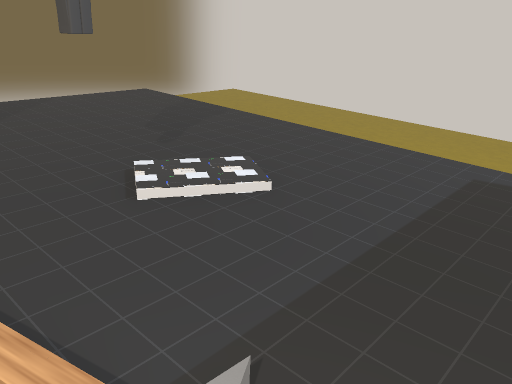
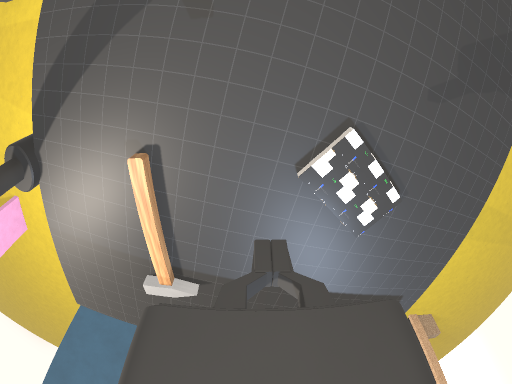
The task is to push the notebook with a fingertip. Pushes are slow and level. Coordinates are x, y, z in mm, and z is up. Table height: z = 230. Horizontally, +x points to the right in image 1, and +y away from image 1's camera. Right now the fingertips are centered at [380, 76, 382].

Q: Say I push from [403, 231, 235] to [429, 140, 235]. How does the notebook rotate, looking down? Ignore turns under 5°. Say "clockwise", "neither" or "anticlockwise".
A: anticlockwise
